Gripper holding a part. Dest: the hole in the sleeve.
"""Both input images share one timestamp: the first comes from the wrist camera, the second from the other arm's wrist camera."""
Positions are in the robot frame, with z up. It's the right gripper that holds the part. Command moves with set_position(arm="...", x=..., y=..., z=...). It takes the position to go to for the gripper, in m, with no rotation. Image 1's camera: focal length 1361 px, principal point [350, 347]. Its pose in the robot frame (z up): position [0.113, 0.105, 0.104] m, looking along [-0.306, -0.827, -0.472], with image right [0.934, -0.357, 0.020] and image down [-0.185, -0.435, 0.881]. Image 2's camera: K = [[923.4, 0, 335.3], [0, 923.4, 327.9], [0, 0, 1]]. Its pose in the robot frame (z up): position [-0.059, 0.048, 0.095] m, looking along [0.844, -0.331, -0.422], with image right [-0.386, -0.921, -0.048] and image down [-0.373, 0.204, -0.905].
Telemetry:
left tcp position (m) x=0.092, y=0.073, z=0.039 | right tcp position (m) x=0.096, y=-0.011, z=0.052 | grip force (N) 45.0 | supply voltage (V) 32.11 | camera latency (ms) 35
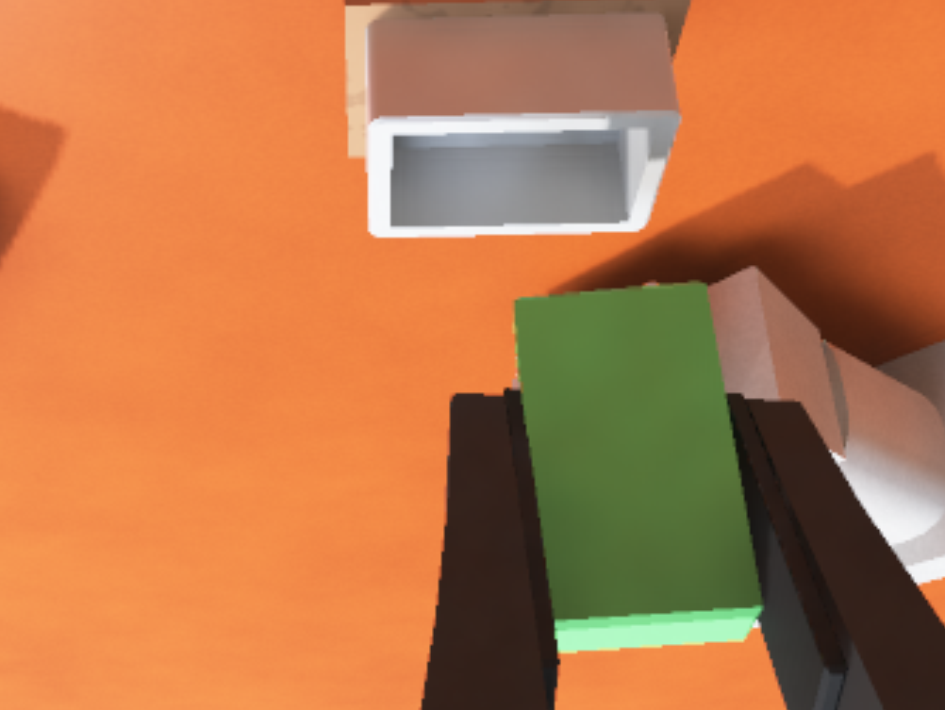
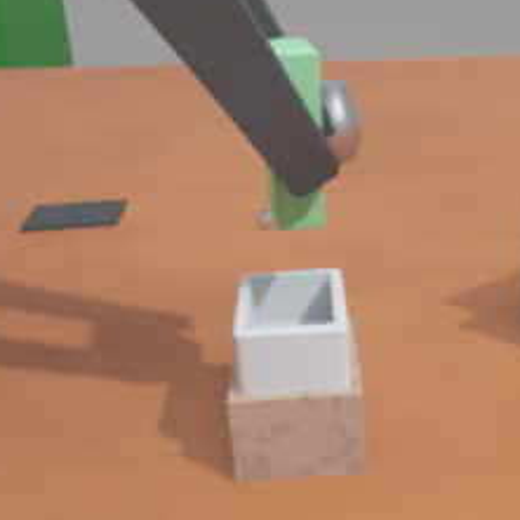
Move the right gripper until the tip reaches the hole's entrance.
set_position(arm="right", x=0.090, y=-0.007, z=0.039)
